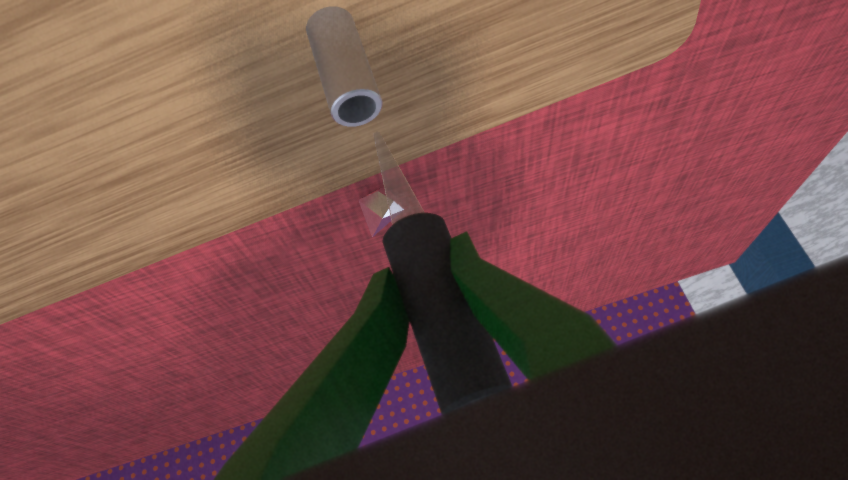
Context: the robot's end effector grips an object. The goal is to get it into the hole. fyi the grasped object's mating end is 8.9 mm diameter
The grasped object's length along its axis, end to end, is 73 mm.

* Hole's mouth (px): [357, 109]
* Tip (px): [376, 134]
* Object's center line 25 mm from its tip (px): [406, 212]
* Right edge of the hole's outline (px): [375, 103]
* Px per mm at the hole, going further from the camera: 2.5
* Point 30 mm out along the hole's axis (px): [386, 200]
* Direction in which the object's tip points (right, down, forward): [-0.31, -0.82, 0.47]
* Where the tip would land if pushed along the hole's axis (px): [365, 100]
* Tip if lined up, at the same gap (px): [368, 143]

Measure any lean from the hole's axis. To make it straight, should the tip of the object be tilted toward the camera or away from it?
The tip should be tilted 2° toward the camera.

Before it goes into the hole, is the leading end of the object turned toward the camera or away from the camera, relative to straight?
away

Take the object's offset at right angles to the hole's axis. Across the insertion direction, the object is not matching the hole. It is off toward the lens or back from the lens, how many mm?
Toward the lens, 2.6 mm.

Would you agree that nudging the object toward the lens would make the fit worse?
Yes

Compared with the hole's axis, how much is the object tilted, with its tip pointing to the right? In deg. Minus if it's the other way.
-2

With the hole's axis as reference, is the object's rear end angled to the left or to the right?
Right

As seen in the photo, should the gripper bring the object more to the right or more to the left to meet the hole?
It should bring it more to the left.

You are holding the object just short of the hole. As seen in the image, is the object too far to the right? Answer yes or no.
Yes
